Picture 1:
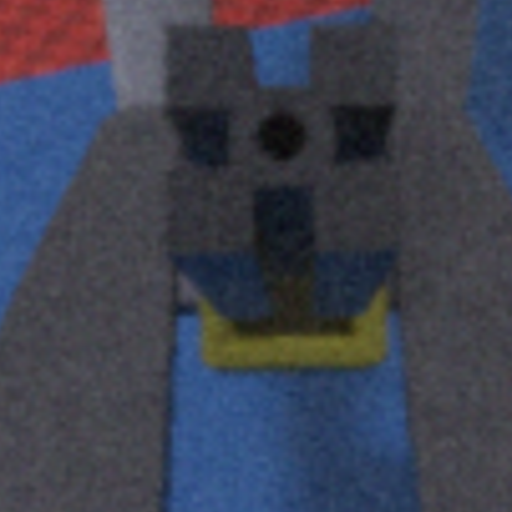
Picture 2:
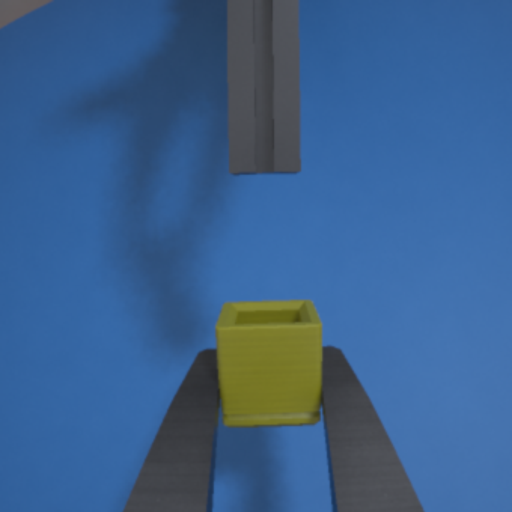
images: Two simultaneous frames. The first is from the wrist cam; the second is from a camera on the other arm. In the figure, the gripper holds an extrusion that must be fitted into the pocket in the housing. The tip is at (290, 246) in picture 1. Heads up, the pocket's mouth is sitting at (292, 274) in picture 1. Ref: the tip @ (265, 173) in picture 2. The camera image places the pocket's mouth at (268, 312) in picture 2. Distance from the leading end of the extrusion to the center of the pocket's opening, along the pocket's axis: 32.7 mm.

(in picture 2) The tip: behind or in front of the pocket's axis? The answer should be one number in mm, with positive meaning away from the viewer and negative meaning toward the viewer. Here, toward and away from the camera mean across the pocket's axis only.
0.0
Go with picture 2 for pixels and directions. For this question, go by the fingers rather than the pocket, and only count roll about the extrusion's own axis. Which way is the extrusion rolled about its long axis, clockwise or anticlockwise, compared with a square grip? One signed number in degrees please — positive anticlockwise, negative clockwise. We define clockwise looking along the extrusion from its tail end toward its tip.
0.0
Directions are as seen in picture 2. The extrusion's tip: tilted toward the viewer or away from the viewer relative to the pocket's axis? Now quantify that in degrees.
0.1° toward
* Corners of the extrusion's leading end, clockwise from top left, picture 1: (218, 177), (360, 174), (364, 315), (220, 318)
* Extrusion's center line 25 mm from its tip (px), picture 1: (288, 215)
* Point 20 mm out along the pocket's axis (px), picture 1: (291, 258)
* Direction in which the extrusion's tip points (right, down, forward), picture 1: [-0.03, 0.17, 0.98]
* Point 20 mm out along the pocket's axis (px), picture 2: (266, 228)
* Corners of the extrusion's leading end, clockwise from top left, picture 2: (229, 173), (300, 171), (296, 173), (233, 175)
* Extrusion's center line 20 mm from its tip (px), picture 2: (263, 88)
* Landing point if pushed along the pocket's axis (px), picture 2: (268, 312)
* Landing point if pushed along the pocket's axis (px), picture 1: (292, 274)
